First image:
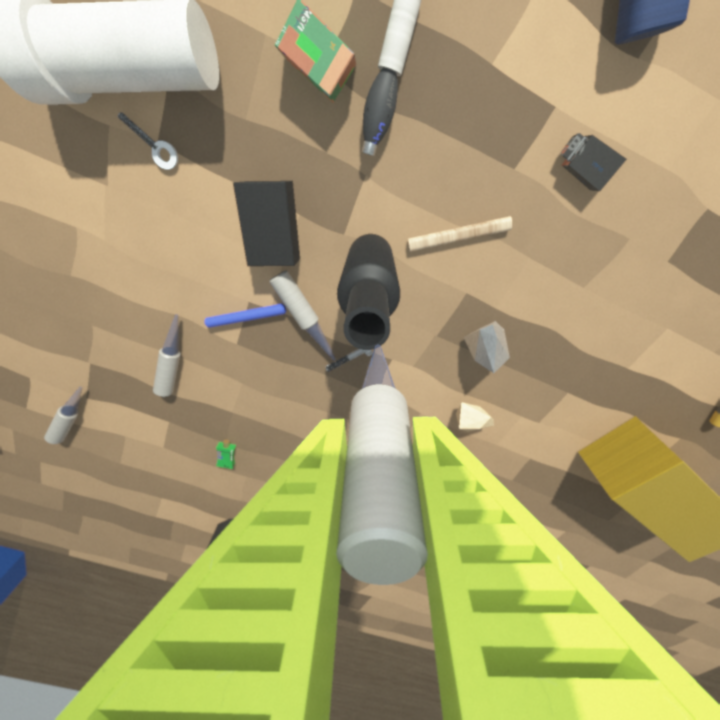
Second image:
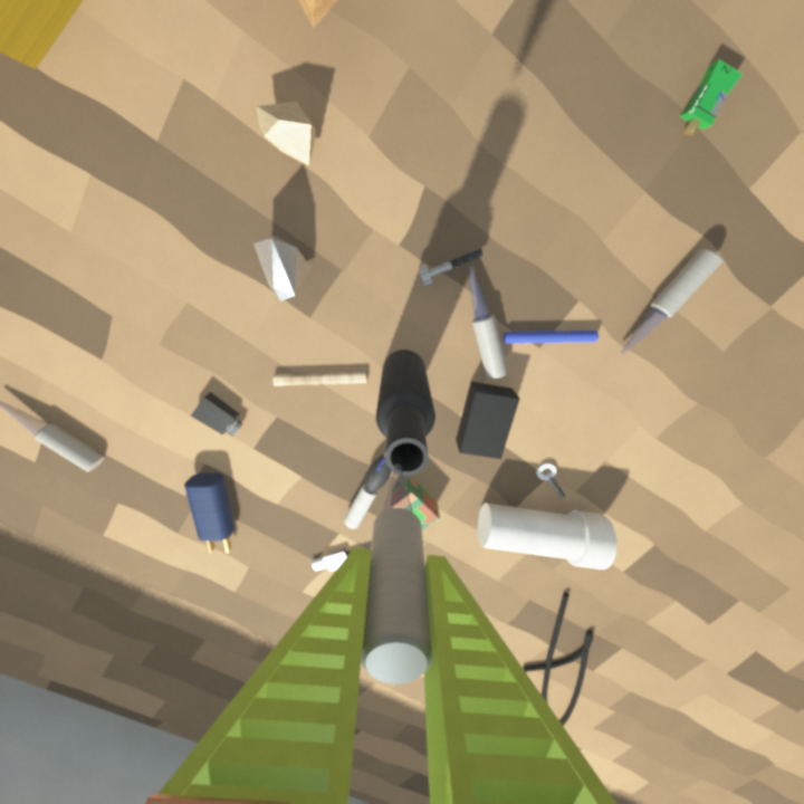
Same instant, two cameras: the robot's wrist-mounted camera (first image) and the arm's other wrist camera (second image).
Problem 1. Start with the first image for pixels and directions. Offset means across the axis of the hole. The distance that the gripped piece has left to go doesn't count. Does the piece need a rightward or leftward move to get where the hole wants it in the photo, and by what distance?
Leftward, 3.8 mm
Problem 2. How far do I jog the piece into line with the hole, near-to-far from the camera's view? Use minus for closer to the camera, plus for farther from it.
-1.8 mm
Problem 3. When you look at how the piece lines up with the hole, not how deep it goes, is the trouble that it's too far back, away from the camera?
Yes
